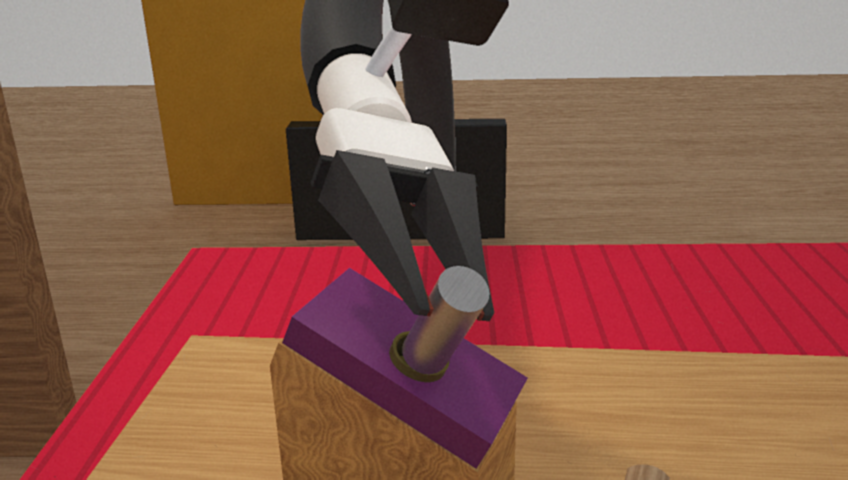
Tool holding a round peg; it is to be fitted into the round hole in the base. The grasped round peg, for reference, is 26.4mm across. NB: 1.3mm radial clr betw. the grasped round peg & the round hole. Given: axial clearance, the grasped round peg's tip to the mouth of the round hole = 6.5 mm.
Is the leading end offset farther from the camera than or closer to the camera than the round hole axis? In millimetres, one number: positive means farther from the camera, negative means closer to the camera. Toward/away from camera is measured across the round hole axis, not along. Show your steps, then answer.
Leading end at (425, 352), round hole at (421, 352)
Gap along the axis ≈ 6.5 mm
Pushed straight in, it lands at (421, 360)
Its miss has a component of 7.4 px closer to the camera
Scale that way ≈ 1.12 px/mm
Offset = 7.4 / 1.12 = 6.6 mm
Answer: -6.6
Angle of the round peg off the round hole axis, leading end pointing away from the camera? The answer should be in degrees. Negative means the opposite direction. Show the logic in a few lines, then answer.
If it were straight, the round peg would be seen about 52° from end-on
It's seen about 33° from end-on
Its tail end leans 52 - 33 = 19° closer to the camera, so its leading end points farther from the camera
Answer: +19
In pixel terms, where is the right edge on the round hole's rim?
(444, 364)
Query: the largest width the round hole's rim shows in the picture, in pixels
51
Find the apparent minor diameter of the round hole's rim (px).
32
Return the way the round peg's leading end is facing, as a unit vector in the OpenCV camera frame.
[-0.28, 0.58, 0.76]
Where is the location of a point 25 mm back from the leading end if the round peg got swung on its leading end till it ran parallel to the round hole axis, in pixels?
(442, 319)
